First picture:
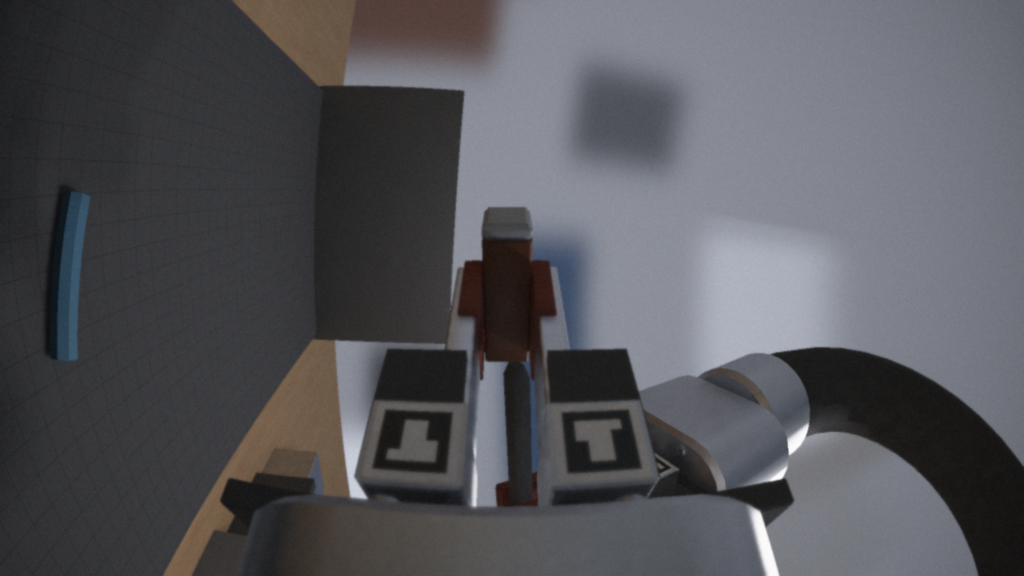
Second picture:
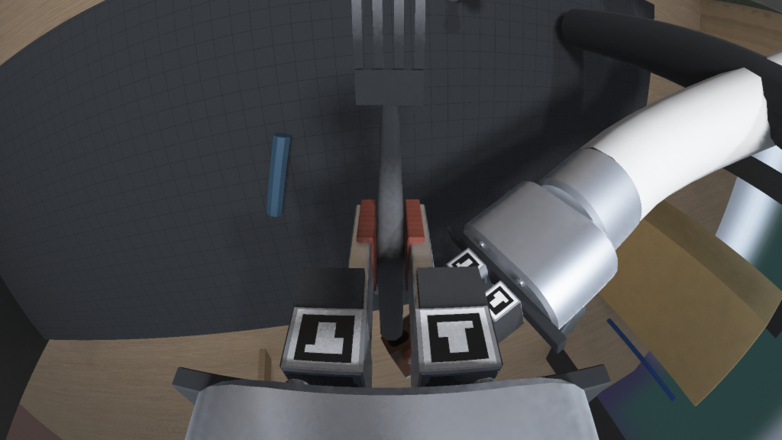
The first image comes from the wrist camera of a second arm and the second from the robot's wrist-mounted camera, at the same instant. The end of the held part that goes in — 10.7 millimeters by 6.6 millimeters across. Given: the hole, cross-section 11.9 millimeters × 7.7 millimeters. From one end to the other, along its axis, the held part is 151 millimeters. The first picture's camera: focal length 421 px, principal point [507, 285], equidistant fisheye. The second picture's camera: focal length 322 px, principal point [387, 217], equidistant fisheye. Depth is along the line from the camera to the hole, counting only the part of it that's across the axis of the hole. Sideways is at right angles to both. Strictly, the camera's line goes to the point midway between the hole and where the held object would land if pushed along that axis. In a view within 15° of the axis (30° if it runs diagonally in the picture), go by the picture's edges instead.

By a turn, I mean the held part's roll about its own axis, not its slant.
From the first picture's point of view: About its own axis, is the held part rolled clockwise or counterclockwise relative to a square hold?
counterclockwise
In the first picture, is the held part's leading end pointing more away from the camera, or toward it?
toward
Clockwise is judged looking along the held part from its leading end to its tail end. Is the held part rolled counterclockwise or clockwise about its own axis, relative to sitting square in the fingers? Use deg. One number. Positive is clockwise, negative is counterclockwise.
-5.1
